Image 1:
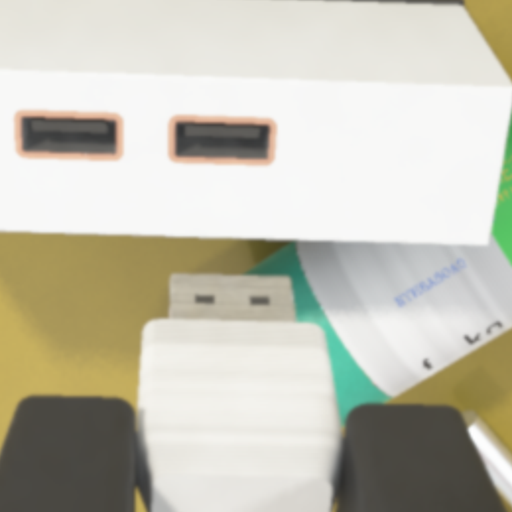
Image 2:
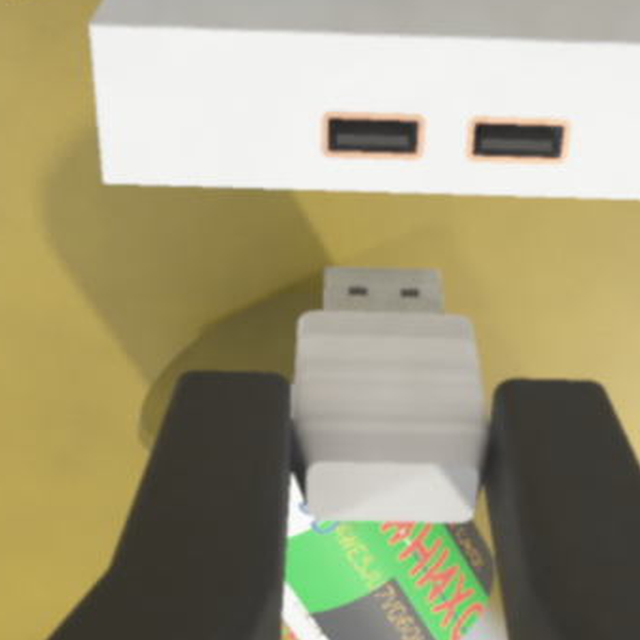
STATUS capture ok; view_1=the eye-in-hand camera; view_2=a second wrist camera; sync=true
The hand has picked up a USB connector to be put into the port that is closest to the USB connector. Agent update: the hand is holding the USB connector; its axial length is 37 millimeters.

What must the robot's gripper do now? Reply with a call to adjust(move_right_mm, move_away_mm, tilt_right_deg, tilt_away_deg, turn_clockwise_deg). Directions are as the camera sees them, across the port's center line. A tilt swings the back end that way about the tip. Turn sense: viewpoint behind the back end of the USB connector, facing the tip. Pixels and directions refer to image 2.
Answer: adjust(-0.1, 0.0, 0, 0, 0)
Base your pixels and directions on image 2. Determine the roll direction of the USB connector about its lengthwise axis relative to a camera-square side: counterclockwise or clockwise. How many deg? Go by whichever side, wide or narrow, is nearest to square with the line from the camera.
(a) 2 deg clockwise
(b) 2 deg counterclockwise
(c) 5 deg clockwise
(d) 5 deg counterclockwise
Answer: c
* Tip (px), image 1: [229, 294]
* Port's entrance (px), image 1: [222, 140]
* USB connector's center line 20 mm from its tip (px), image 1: [235, 396]
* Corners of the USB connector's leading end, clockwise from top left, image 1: [170, 272], [290, 276], [287, 316], [170, 312]
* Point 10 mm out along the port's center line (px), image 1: [223, 169]
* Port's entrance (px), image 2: [372, 136]
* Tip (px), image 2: [381, 286]
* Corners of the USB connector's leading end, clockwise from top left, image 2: [324, 265], [439, 268], [436, 306], [324, 303]
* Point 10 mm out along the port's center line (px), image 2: [374, 164]
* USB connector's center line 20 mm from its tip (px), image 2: [386, 385]
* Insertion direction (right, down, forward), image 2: [-0.02, -0.56, 0.83]
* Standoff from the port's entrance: 4.41 cm
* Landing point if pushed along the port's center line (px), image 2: [373, 136]
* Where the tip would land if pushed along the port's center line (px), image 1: [221, 140]
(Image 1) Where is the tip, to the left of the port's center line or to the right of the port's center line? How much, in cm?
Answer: 0.01 cm left
